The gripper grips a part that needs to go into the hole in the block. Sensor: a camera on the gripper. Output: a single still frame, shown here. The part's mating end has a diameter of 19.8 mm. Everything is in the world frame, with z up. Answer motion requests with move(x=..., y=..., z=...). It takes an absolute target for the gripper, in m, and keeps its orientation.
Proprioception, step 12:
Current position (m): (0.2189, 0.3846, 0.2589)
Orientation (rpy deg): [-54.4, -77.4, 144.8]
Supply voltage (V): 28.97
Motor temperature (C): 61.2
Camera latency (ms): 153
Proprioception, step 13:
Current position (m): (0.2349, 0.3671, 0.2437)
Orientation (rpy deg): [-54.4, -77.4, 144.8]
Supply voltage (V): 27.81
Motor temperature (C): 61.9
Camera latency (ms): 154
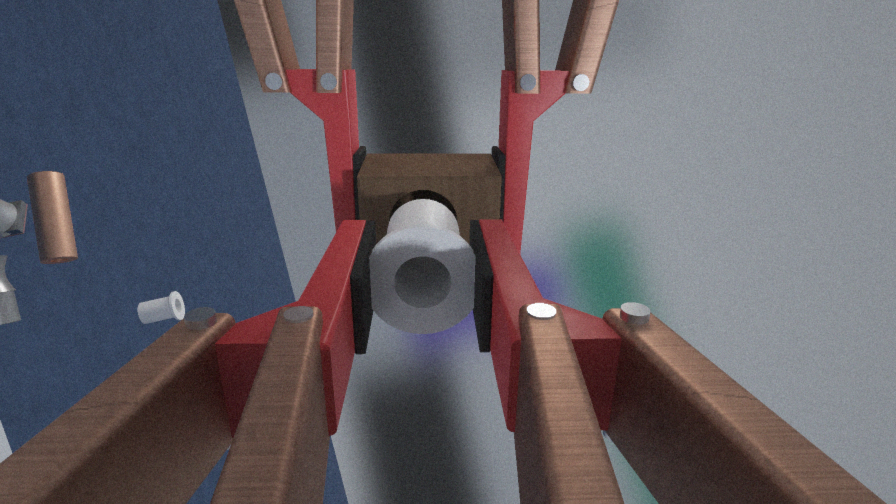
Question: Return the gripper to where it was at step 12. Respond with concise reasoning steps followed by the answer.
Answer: Now at (0.2349, 0.3671, 0.2437)
Move by (-0.0160, 0.0175, 0.0152)
x: 0.2349 - 0.0160 = 0.2189
y: 0.3671 + 0.0175 = 0.3846
z: 0.2437 + 0.0152 = 0.2589
Answer: move(x=0.2189, y=0.3846, z=0.2589)

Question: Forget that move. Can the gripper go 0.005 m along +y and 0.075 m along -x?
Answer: move(x=0.1599, y=0.3721, z=0.2437)
